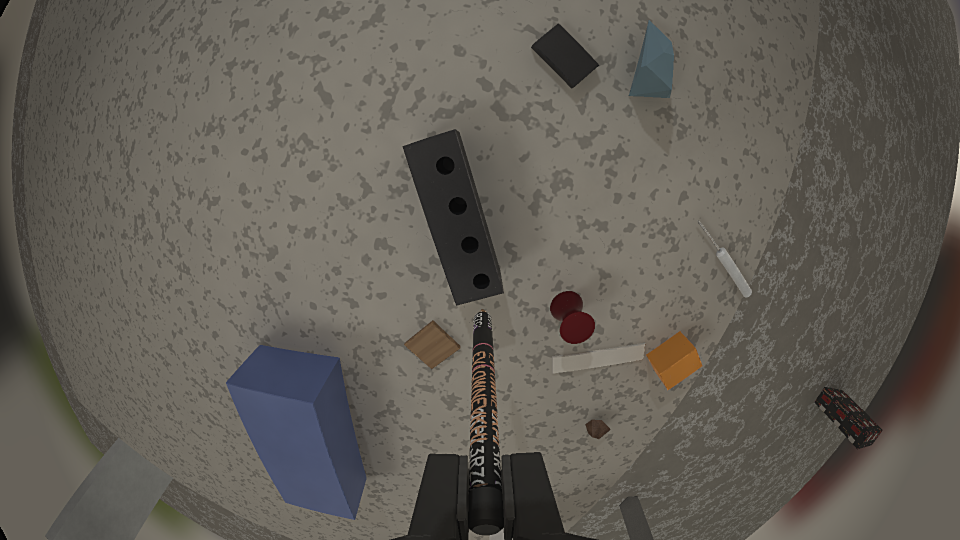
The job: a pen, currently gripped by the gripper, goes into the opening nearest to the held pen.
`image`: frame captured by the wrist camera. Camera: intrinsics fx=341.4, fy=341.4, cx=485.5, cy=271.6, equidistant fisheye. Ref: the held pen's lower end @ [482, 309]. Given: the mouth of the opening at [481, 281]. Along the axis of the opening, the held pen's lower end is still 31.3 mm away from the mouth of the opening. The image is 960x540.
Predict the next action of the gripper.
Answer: Move the pen 1.3 mm closer to the camera. Then guide it straight in.
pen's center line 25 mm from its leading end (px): [482, 337]
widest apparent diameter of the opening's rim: 17 px
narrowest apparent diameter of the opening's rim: 16 px
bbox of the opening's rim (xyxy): [472, 273, 489, 289]
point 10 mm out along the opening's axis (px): [481, 288]
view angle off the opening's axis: 22 degrees
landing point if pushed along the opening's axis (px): [482, 283]
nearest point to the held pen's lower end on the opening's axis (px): [481, 307]
